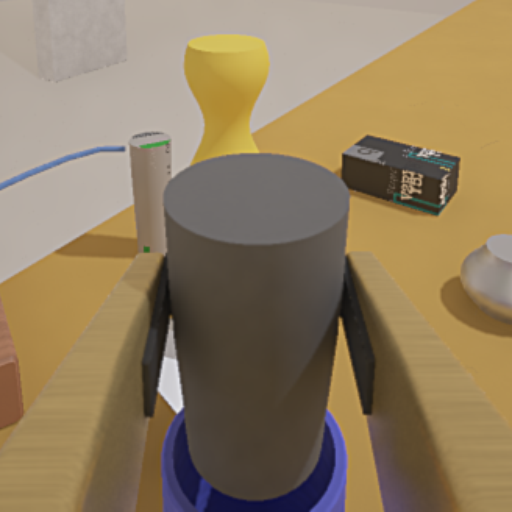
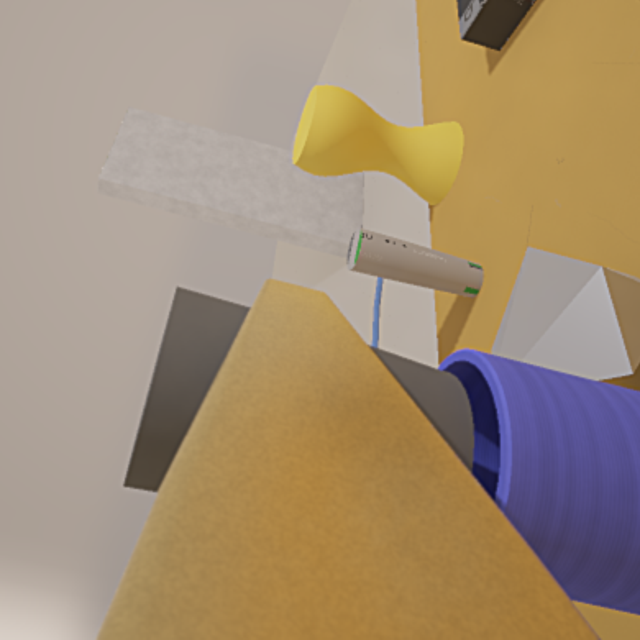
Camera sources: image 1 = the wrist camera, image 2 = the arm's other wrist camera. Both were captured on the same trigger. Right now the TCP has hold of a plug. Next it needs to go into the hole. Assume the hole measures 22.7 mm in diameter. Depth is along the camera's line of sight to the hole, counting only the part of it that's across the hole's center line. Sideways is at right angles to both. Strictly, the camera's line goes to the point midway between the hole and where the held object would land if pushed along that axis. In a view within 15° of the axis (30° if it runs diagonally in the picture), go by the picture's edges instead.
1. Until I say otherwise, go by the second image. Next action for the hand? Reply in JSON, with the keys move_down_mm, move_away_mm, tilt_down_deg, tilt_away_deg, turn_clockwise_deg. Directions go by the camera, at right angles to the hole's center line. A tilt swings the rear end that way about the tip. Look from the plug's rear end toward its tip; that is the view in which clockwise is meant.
{"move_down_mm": 0.1, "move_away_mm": 0.0, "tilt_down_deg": 0, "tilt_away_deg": 0, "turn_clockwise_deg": 0}

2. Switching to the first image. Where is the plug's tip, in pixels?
(254, 434)

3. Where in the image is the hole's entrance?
(254, 446)

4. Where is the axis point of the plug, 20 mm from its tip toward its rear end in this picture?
(255, 310)

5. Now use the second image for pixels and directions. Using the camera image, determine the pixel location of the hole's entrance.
(452, 452)

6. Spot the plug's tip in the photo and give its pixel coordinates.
(437, 447)

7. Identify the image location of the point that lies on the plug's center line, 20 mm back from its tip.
(286, 412)

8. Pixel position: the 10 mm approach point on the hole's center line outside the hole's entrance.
(378, 434)

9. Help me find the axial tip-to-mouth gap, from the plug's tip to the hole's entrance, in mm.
2.1

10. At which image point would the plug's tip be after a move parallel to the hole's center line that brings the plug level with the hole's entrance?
(453, 451)

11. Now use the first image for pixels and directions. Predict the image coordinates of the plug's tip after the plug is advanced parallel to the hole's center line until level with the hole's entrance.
(254, 446)

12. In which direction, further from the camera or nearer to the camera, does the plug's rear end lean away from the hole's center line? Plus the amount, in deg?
0°
